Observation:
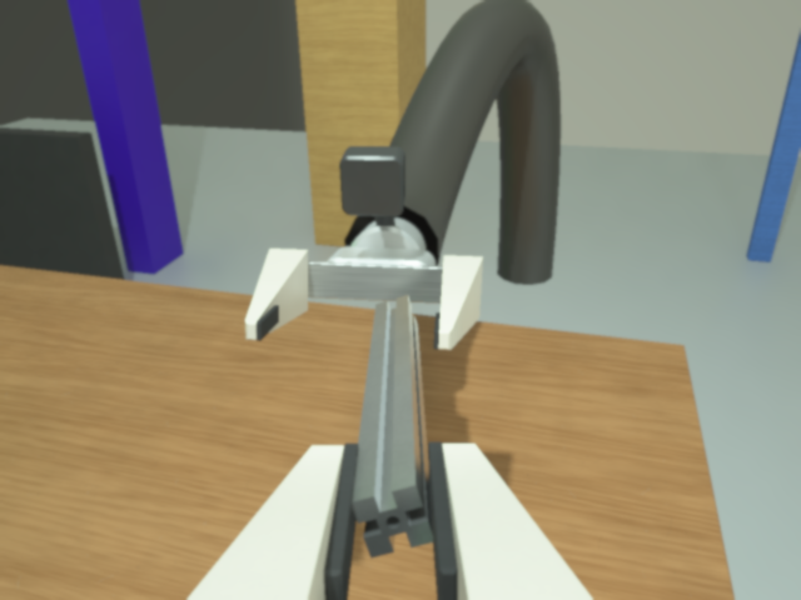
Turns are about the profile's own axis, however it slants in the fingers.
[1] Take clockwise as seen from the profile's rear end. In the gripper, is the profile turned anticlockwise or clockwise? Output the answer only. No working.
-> anticlockwise

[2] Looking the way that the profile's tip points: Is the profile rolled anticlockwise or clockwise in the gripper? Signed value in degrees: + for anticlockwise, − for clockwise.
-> 15.9

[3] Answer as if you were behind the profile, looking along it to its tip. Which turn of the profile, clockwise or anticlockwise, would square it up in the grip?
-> clockwise

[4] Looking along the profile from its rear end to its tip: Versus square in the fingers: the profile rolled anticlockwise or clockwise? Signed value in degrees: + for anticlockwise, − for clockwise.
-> 15.9
